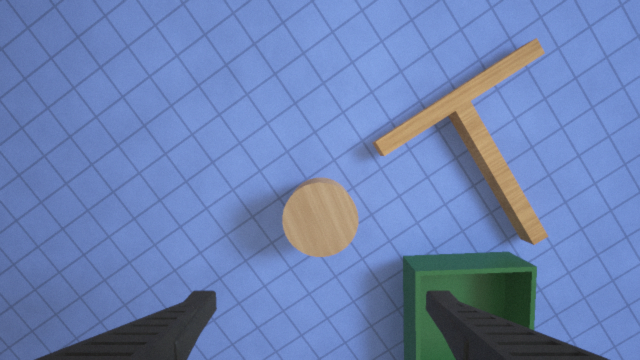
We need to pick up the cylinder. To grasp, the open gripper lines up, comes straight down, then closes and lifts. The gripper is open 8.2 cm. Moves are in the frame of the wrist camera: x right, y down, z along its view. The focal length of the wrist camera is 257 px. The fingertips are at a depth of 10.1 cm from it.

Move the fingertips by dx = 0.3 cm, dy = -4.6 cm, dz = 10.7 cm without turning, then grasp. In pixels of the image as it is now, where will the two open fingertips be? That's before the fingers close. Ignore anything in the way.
[273, 181] and [375, 181]

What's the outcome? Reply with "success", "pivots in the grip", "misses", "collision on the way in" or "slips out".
slips out
